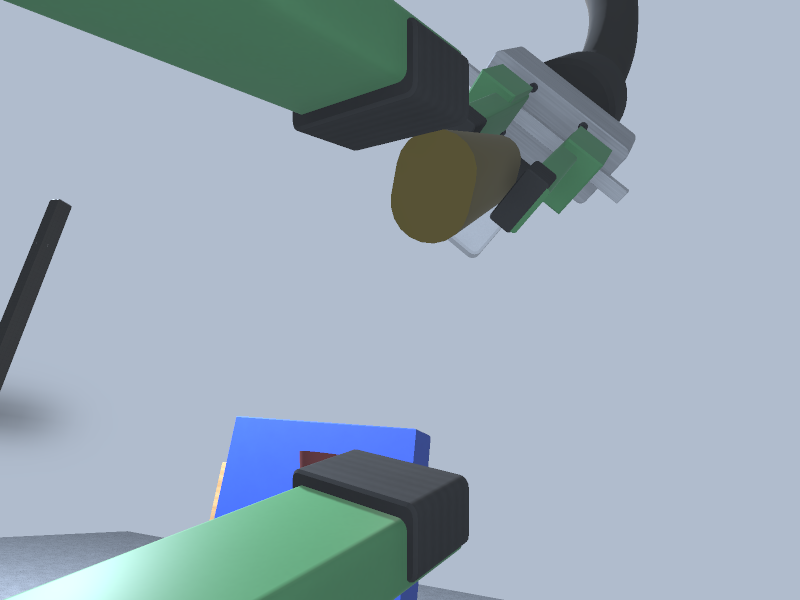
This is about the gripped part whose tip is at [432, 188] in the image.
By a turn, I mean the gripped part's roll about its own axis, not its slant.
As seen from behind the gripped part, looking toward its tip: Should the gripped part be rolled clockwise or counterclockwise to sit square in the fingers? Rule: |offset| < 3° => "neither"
Counterclockwise
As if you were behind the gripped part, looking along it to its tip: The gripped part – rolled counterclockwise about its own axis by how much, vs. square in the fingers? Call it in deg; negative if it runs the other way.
-25.5
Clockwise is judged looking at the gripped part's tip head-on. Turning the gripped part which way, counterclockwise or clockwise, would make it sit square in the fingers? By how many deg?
Clockwise, 25.5°
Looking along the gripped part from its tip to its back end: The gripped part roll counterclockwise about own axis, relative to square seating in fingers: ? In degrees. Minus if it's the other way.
25.5
